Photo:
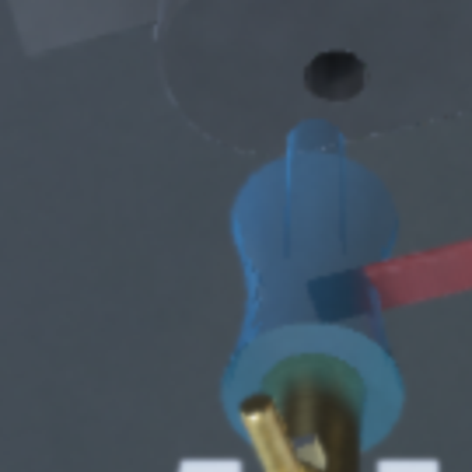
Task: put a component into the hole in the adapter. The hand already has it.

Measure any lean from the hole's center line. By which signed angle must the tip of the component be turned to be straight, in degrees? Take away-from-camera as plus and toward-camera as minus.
-8°

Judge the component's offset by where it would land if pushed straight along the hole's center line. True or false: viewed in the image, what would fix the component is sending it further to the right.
True

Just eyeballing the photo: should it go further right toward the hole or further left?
It should go further right.

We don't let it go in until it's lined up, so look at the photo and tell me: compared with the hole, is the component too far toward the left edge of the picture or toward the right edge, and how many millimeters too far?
Toward the left edge, 1.6 mm
